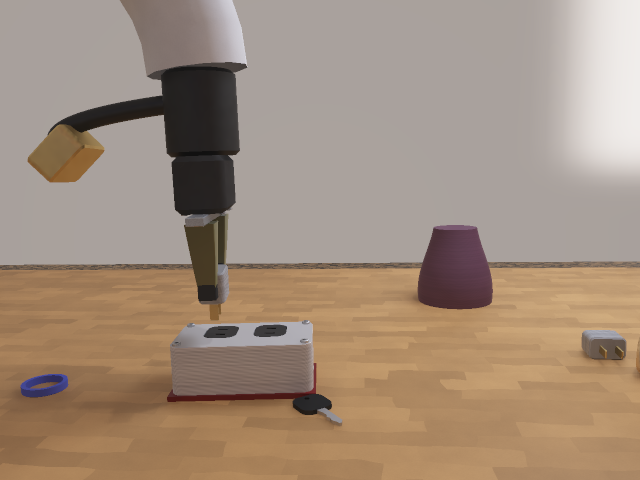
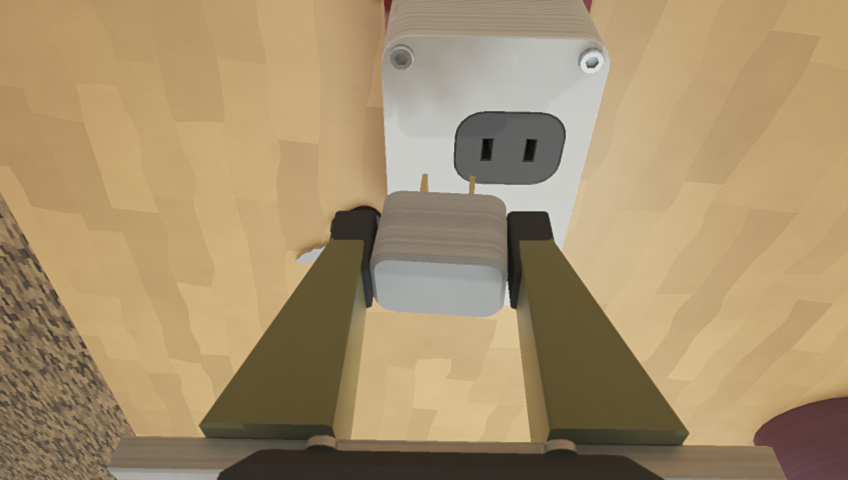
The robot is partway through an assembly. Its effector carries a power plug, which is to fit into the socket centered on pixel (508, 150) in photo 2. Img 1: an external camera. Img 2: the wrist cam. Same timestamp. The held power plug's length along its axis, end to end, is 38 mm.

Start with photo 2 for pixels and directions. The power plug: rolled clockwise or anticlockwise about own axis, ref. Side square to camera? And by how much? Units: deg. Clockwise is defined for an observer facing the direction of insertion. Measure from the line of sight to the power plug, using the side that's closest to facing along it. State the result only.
anticlockwise, 4°
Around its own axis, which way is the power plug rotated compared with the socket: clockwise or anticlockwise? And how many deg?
anticlockwise, 2°
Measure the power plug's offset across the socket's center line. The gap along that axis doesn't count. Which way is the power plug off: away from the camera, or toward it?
toward
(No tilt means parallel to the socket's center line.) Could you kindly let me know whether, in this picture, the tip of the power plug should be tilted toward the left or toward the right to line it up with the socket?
The tip should be tilted toward the left.
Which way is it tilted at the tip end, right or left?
right
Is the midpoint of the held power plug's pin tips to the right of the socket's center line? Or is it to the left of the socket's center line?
left
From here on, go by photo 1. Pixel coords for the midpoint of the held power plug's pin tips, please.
(215, 317)
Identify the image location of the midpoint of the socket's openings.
(221, 331)
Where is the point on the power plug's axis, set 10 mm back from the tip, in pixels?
(215, 304)
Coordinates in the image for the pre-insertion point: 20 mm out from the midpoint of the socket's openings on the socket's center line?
(220, 307)
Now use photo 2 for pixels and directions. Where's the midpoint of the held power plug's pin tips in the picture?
(448, 183)
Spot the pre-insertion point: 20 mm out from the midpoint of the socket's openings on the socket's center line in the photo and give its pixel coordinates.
(514, 193)
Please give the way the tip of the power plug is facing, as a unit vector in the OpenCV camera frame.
[0.10, -0.69, 0.71]
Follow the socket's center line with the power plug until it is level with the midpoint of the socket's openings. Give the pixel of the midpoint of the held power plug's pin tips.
(448, 147)
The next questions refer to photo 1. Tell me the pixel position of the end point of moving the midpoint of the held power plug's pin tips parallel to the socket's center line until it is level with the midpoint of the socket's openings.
(217, 338)
